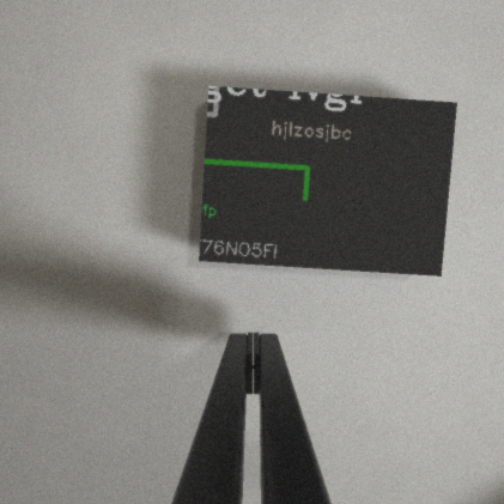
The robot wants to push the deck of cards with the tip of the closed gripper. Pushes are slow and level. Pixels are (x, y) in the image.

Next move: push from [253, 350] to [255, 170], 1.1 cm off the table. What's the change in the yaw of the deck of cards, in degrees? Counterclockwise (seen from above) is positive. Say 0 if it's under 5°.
-34
